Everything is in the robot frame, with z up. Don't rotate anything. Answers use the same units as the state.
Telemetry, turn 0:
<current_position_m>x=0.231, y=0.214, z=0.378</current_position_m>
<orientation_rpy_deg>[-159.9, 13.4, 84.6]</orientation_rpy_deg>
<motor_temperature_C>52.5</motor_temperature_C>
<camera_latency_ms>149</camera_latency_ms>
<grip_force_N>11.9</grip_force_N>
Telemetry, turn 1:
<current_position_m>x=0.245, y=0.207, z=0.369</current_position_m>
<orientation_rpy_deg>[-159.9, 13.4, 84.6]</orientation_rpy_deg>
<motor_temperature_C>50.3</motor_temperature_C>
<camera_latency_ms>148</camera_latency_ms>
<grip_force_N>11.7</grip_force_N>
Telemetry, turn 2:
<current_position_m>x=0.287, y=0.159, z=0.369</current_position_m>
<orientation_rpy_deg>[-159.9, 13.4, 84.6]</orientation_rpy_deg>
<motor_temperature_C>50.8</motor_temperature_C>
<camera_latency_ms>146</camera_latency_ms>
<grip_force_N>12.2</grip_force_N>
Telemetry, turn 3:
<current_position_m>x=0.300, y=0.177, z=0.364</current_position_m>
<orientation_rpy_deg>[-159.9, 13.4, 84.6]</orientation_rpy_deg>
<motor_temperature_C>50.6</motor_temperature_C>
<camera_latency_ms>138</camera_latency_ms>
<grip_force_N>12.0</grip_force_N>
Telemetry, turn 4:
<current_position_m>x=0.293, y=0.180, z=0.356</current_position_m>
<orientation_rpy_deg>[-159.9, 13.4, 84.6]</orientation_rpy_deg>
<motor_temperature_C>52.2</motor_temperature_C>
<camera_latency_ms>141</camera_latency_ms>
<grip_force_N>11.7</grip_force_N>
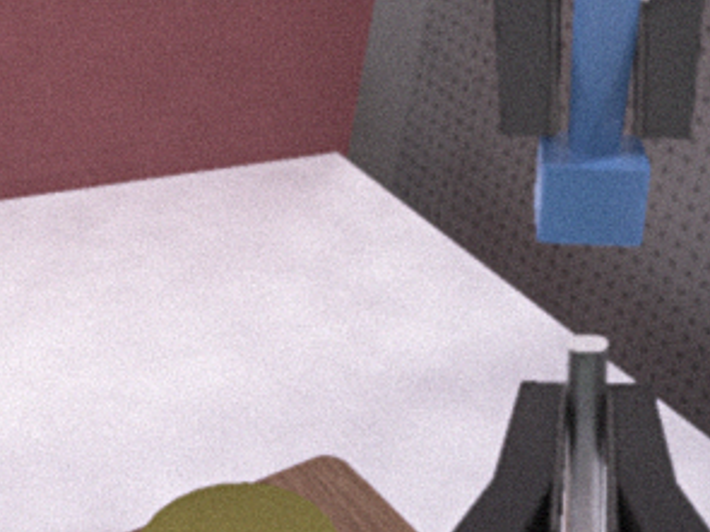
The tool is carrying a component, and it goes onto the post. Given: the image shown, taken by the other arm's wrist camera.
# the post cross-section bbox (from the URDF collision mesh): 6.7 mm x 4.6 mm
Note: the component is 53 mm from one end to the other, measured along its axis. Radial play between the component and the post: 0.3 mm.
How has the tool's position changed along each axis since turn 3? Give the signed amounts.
x=-0.007, y=0.003, z=-0.008
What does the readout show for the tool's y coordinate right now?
0.180
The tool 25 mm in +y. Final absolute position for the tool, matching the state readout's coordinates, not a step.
x=0.293, y=0.205, z=0.356
